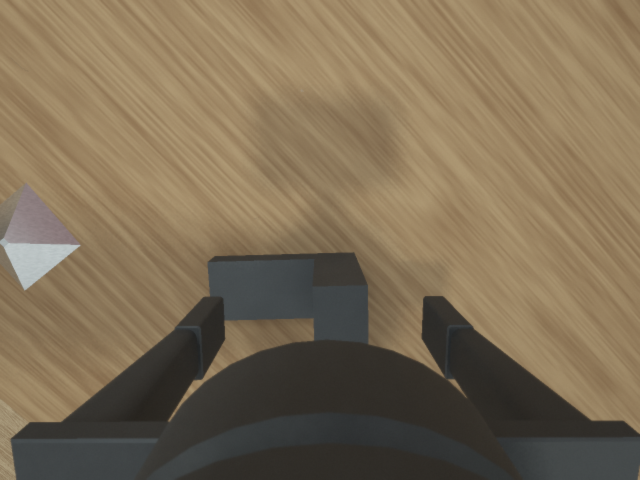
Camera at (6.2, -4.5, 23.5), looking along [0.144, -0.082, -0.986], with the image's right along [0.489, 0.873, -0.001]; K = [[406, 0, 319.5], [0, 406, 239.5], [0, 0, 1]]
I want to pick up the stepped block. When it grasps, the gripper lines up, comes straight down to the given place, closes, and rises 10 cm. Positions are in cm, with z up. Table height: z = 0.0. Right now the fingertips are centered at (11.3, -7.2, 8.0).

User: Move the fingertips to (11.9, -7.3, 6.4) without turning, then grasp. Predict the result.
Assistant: It's held firmly, and lifts cleanly.

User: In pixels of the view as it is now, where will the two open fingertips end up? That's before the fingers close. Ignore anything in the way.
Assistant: (239, 317) and (418, 317)

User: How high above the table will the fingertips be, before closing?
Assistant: 6.4 cm

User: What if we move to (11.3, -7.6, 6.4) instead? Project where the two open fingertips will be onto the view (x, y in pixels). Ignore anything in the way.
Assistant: (225, 310) and (404, 309)

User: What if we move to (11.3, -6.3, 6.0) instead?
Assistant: (251, 294) and (429, 293)

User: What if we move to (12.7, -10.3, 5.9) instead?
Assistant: (193, 358) and (364, 357)

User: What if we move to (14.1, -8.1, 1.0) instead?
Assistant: (264, 323) and (400, 322)
